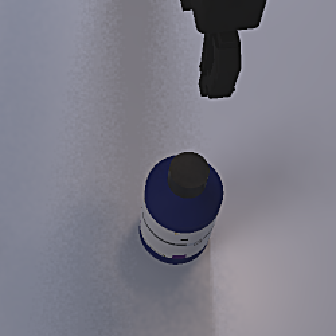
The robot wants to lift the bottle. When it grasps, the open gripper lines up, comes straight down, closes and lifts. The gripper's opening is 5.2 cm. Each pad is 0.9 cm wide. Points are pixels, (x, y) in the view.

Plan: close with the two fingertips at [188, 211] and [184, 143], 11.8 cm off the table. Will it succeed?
Yes.
